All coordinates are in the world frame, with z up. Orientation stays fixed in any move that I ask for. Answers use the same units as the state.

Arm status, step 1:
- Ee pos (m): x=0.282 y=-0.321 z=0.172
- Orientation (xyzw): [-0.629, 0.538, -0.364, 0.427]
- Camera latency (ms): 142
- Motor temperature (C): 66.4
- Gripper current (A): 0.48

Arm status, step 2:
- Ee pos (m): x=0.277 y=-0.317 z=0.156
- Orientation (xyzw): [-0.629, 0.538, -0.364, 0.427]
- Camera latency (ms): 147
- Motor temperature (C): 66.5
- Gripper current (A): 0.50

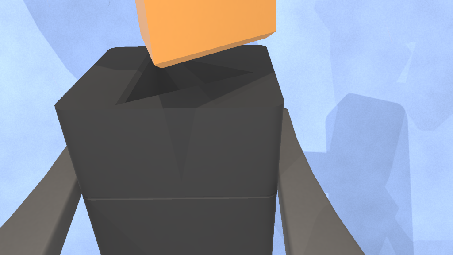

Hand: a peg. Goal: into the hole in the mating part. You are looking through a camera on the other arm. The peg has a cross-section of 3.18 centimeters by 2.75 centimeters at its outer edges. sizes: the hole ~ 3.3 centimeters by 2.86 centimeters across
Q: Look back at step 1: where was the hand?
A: x=0.282 y=-0.321 z=0.172

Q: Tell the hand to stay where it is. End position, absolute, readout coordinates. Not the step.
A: x=0.277 y=-0.317 z=0.156
